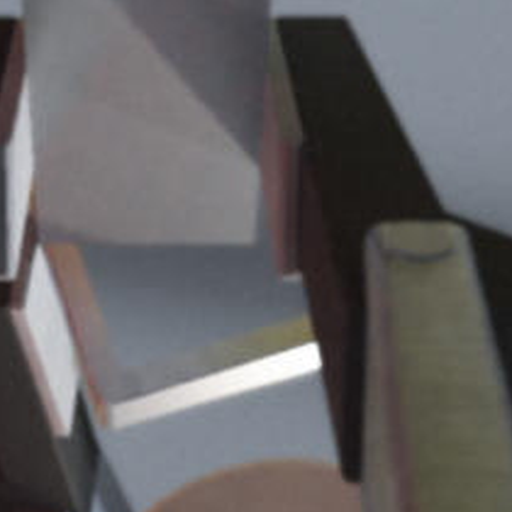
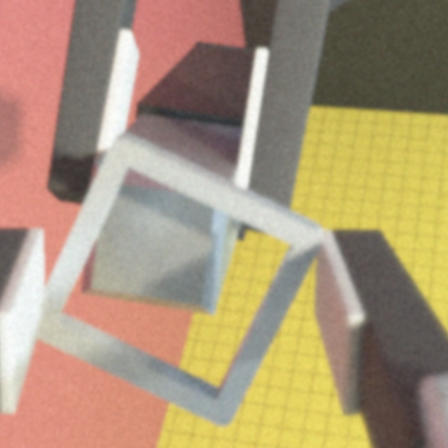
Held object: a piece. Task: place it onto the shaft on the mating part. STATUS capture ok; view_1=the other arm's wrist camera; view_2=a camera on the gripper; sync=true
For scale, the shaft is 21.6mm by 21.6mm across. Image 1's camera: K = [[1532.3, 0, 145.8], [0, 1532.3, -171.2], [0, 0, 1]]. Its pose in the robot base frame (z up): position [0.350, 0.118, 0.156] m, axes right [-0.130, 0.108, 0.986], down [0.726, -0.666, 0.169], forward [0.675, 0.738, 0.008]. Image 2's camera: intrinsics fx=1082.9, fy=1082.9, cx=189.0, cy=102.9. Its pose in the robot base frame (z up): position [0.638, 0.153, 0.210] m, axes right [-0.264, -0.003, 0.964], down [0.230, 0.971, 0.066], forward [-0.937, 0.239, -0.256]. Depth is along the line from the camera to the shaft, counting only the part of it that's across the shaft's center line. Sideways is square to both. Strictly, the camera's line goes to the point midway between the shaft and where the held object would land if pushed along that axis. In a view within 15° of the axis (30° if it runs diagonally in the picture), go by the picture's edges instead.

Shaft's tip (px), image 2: [152, 243]
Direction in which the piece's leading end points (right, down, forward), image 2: [0.10, -0.17, 0.98]
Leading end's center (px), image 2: [176, 274]
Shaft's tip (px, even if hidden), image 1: [146, 170]
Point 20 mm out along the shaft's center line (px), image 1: [146, 283]
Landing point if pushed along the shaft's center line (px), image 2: [187, 248]
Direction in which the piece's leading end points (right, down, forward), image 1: [-0.03, -0.79, -0.61]
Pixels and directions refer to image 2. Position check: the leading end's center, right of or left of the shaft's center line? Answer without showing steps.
Right
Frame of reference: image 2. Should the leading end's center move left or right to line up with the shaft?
Left
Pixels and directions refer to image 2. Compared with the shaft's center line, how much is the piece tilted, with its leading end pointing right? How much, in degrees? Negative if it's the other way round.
-1
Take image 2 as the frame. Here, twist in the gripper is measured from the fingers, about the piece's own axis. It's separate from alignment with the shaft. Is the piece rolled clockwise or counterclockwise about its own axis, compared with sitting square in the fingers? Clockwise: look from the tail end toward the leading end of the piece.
Clockwise
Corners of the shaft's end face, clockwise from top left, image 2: [103, 180], [215, 197], [201, 306], [91, 288]
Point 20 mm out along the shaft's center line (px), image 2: [128, 288]
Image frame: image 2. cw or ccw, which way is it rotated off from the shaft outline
cw
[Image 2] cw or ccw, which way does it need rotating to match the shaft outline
ccw
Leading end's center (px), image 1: [195, 243]
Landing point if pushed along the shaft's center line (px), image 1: [197, 172]
